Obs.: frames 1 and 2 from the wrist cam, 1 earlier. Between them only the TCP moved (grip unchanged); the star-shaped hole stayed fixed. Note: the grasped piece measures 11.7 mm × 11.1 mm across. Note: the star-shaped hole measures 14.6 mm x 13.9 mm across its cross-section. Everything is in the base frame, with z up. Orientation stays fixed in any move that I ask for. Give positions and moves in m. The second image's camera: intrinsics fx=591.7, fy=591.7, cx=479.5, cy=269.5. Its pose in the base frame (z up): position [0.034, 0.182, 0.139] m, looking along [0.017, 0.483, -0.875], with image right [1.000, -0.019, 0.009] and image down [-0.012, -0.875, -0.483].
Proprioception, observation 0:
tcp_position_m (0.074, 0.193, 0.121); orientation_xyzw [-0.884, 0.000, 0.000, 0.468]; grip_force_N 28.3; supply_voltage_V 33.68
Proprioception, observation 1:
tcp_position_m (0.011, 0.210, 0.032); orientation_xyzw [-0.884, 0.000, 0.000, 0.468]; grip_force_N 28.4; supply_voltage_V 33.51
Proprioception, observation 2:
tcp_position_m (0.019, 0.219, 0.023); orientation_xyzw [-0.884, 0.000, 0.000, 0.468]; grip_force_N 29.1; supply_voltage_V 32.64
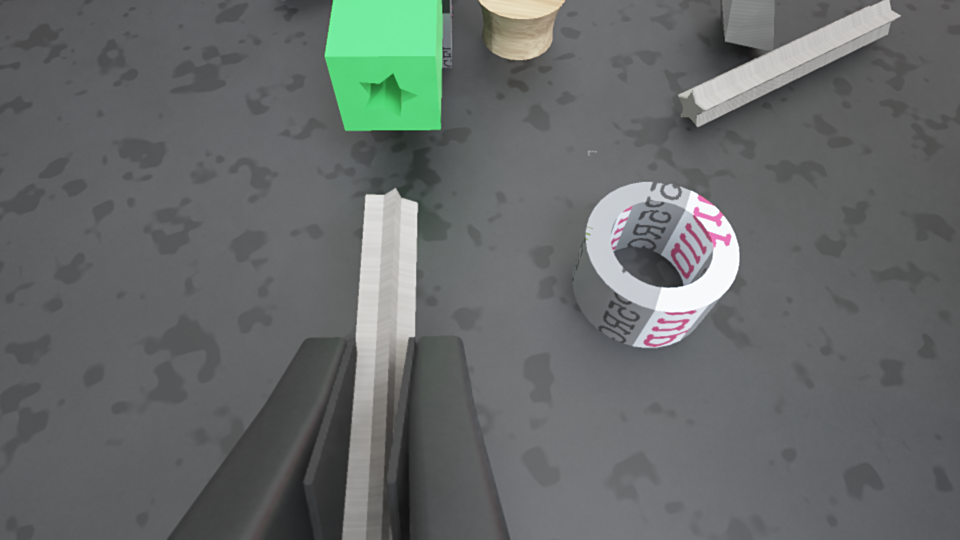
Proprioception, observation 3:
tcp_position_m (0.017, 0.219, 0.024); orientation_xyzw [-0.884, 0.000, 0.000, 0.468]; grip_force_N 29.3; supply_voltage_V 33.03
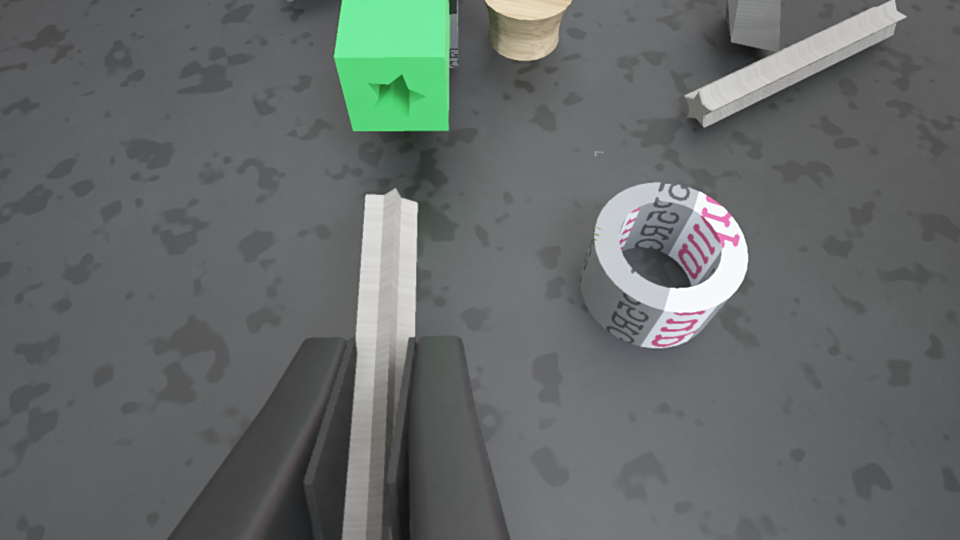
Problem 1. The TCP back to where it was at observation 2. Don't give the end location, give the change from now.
(0.002, 0.000, -0.001)
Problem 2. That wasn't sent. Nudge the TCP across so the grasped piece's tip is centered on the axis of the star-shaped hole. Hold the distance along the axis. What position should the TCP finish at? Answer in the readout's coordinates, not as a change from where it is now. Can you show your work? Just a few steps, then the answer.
Now at (0.017, 0.219, 0.024)
Move by (0.000, 0.000, 0.003)
x: 0.017 + 0.000 = 0.017
y: 0.219 + 0.000 = 0.219
z: 0.024 + 0.003 = 0.027
Answer: (0.017, 0.219, 0.027)
